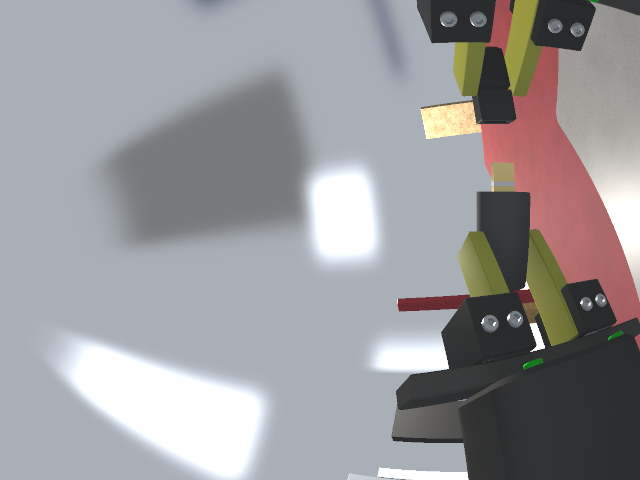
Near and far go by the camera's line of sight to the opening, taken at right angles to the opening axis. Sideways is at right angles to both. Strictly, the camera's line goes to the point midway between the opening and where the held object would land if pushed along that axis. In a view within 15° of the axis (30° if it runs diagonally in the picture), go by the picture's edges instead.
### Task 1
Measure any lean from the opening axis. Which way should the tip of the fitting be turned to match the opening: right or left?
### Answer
Left

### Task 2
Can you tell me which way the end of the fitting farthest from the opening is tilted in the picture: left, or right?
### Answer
Left

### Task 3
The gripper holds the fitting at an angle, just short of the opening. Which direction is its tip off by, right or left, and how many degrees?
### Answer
Right, 3 degrees
